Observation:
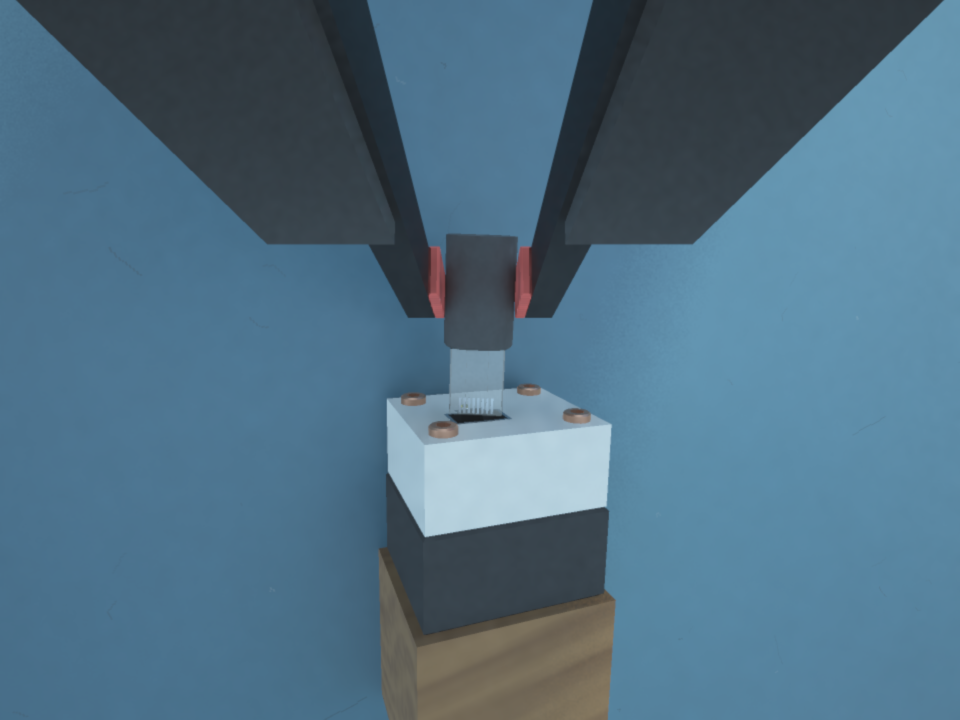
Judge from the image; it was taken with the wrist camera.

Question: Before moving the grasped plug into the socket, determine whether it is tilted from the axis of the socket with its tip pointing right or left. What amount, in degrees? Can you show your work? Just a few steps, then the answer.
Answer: Tip at (475, 410)
30 mm back along its center line: (480, 275)
If it were straight, that would be at (477, 275)
The difference has a component of 3.2 px right
At about 4.7 px/mm, that's 3.2 / 4.7 = 0.7 mm
Its back end leans asin(0.7 / 30) = 1° that way, so its tip points left
Final answer: 1° left
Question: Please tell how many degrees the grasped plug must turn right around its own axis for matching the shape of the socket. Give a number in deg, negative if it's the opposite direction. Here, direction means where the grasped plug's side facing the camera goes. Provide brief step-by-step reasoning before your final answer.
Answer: Across its tip, its midline runs from (449, 409) to (501, 411)
Matched to the socket, that would run from (450, 412) to (499, 408)
So it's rolled about 21° left
Final answer: 21
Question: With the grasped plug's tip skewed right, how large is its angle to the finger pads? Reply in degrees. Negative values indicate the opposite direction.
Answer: -2
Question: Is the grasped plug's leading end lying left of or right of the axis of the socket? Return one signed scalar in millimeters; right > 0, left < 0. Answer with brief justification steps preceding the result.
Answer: Tip at (475, 410), socket at (477, 416)
Gap along the axis ≈ 1.7 mm
Pushed straight in, it lands at (475, 417)
Its miss has a component of 2.1 px left
Scale that way ≈ 4.44 px/mm
Offset = 2.1 / 4.44 = 0.5 mm
Final answer: -0.5
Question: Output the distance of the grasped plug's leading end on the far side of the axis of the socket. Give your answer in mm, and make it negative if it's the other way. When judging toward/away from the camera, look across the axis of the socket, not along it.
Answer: -0.8
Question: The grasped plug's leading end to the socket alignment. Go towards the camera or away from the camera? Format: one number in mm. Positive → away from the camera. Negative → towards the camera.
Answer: 0.8
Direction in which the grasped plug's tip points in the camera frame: [-0.04, 0.97, 0.25]
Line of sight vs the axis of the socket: 73°
